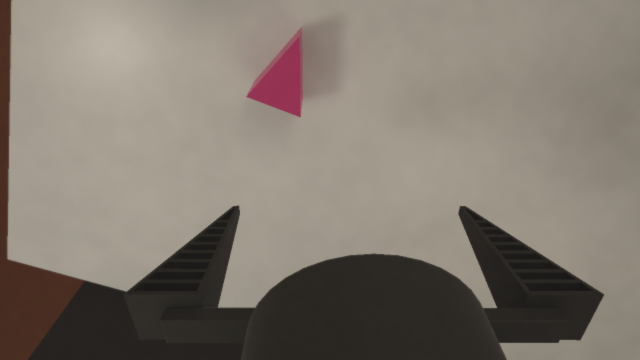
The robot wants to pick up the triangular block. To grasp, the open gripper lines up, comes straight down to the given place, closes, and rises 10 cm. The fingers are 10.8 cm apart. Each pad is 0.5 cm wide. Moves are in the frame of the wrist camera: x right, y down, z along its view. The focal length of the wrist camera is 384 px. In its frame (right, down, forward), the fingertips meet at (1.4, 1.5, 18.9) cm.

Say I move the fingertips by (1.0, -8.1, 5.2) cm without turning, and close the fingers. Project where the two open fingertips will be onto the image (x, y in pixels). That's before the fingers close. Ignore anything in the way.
(273, 74) and (444, 74)

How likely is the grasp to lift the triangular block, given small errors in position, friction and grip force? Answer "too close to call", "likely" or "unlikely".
unlikely
